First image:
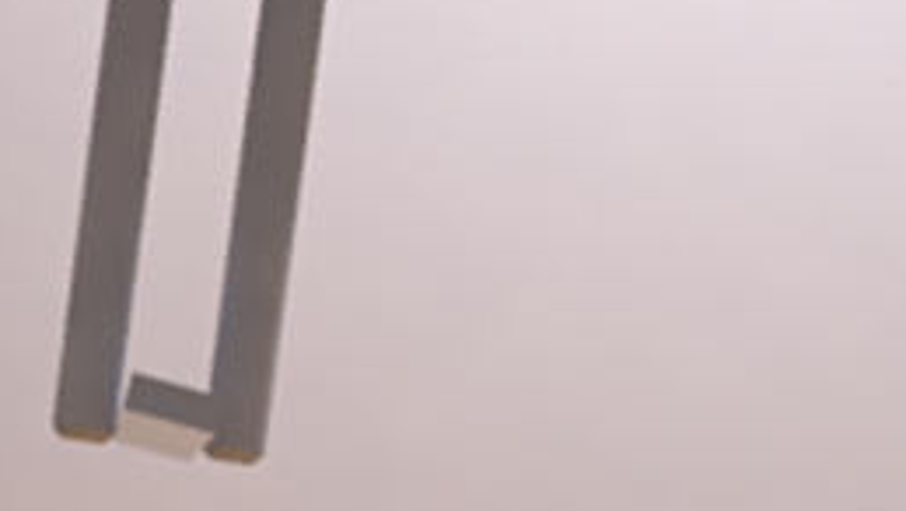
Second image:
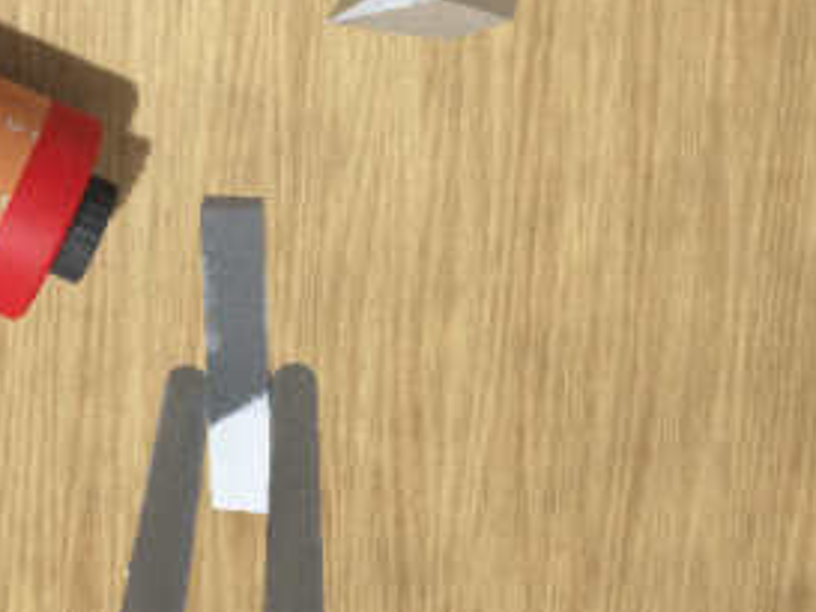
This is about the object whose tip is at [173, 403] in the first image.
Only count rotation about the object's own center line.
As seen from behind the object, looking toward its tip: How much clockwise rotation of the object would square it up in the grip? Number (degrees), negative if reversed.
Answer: +7.9
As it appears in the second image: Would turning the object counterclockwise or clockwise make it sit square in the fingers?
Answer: Counterclockwise
